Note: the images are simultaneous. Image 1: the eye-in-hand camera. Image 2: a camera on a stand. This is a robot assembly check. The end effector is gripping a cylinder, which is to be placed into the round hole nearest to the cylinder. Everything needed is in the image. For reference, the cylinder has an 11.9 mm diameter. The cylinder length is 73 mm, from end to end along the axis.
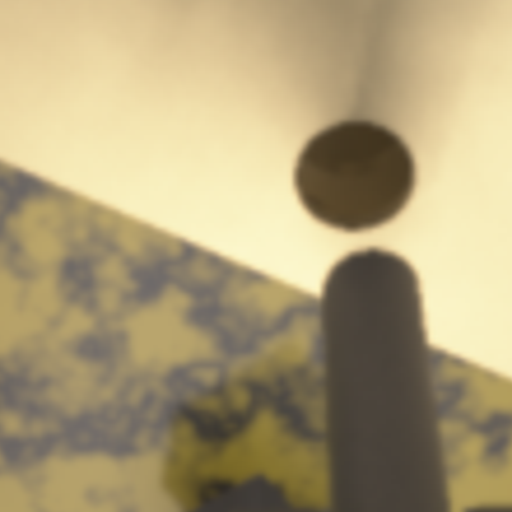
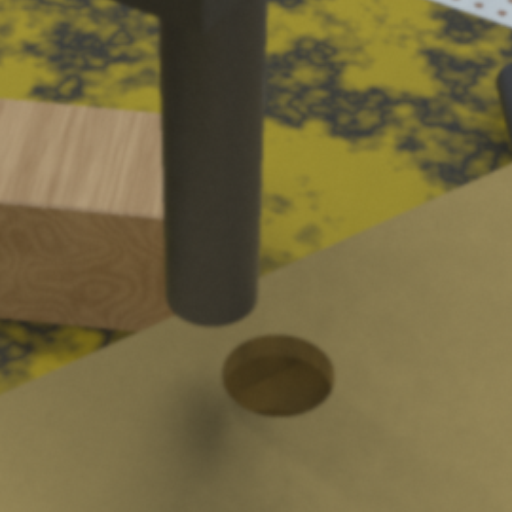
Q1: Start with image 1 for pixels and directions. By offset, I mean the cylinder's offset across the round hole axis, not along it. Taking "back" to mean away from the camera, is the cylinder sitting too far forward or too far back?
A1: too far back

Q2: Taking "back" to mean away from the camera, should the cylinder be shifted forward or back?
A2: forward

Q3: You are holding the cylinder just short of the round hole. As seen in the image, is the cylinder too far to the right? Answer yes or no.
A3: Yes

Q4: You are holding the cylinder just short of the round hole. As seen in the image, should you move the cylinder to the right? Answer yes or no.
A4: No

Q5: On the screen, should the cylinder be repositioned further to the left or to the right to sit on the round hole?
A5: It should be repositioned further to the left.
